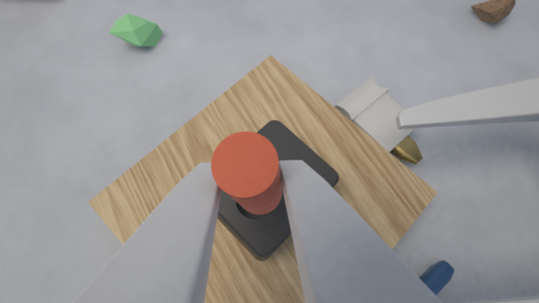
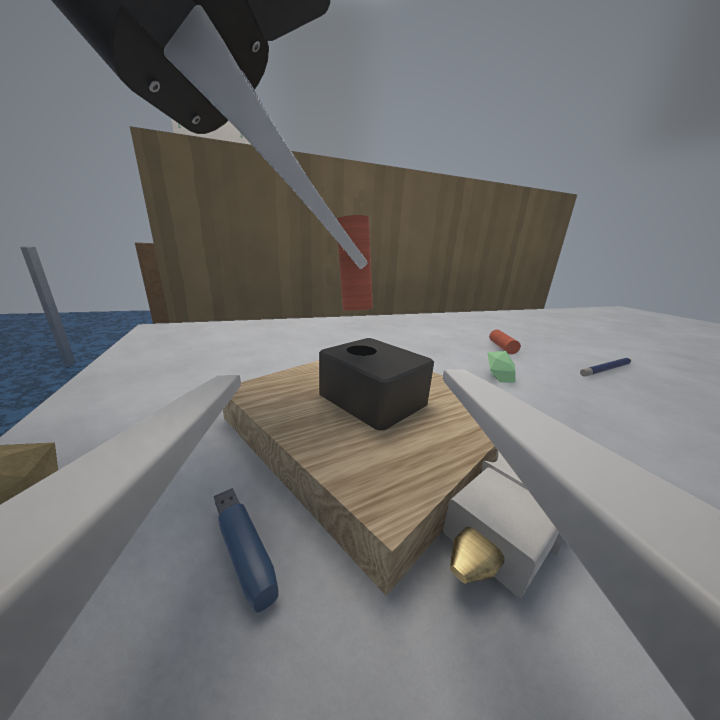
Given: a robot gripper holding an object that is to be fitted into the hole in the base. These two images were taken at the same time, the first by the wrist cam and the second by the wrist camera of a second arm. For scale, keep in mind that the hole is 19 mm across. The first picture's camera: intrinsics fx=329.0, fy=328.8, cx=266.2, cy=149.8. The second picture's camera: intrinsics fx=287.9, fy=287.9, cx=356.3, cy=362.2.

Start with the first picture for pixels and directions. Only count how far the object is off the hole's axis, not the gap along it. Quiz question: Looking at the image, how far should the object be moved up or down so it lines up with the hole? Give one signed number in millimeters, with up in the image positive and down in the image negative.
+3.6 mm
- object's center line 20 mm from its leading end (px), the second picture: [355, 272]
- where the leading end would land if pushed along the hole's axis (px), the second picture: [355, 350]
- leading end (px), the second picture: [357, 308]
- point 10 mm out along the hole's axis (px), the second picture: [362, 334]
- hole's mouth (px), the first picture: [255, 199]
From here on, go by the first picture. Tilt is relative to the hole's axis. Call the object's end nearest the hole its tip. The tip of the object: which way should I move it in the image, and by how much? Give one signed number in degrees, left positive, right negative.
5.5°
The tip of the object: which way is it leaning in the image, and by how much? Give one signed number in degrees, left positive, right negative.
-5.5°
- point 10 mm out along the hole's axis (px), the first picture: [255, 194]
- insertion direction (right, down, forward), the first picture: [-0.03, 0.38, 0.92]
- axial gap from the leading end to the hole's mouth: 26.3 mm
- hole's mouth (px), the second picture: [361, 350]
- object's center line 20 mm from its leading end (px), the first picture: [254, 183]
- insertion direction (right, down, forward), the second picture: [-0.05, 0.92, 0.38]
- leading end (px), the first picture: [259, 192]
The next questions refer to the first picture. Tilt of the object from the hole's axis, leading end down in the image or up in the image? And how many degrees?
6.1° up
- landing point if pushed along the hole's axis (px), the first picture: [258, 206]
